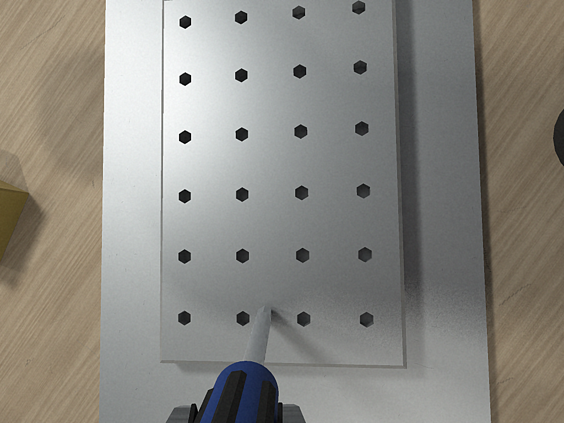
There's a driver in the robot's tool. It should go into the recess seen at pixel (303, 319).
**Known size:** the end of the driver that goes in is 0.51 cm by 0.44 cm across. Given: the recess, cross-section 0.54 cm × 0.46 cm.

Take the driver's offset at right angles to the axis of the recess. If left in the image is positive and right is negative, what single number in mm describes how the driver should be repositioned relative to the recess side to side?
-13 mm
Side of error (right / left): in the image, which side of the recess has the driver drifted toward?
Left
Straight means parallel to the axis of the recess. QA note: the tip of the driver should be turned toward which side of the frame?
Right
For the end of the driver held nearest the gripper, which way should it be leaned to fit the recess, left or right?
left
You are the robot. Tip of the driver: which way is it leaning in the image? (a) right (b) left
b
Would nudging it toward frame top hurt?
Yes
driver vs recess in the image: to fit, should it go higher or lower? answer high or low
low
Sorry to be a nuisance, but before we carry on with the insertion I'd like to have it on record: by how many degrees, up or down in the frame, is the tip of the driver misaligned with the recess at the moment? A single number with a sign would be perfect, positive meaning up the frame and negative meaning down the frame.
+5.0°
